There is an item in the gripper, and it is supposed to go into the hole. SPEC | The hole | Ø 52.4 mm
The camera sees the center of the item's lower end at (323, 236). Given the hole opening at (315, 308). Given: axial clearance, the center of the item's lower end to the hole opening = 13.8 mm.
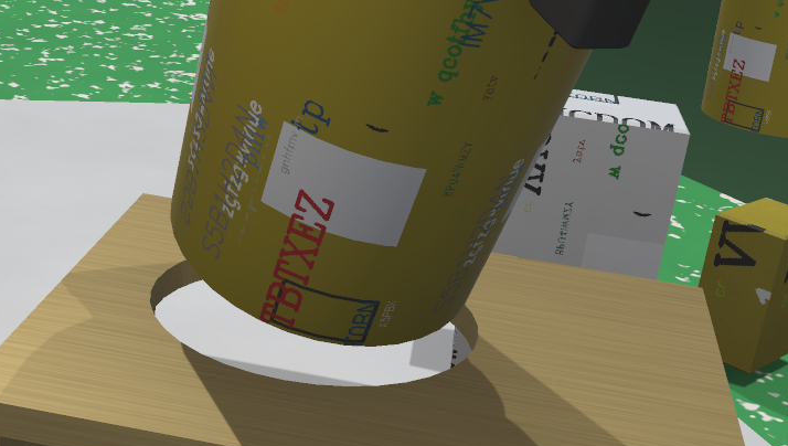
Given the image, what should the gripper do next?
Swing the item's top 9° left and 16° away from the camera, pivoting on its tip. Shift the item 0.40 cm away from the camera. Then push it straight in.
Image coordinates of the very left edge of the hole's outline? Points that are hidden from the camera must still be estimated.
(152, 287)
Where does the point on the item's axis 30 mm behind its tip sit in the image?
(379, 72)
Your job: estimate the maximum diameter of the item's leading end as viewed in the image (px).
311 px
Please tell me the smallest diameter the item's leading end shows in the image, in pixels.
185 px
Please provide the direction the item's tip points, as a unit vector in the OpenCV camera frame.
[-0.26, 0.75, 0.61]
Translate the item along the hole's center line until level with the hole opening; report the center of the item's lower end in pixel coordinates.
(313, 318)
